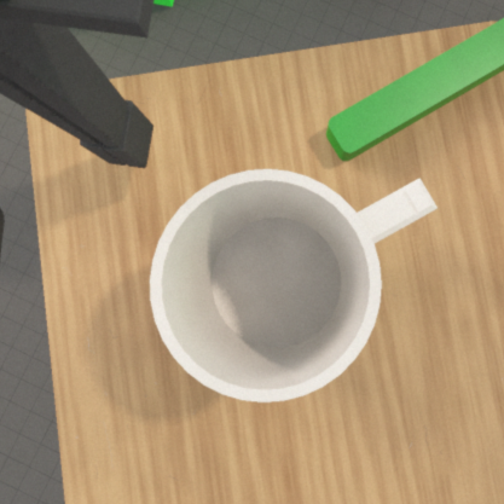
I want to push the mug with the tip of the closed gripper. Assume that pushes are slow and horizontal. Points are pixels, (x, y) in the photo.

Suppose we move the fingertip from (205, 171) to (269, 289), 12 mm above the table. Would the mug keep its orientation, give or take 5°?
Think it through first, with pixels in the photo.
In the photo, it goes mostly down.
The center of mass is at (286, 274).
The push's line passes left of the center of mass.
Pushing down, left of the center of mass, turns it counterclockwise.
Answer: No.
